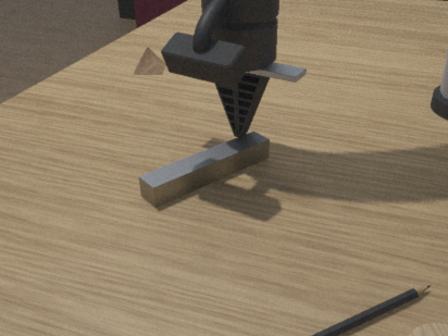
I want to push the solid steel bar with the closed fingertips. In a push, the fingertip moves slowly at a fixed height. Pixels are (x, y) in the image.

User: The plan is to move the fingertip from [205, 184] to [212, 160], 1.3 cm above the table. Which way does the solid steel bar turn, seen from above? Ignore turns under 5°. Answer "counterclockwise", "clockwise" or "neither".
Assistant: neither
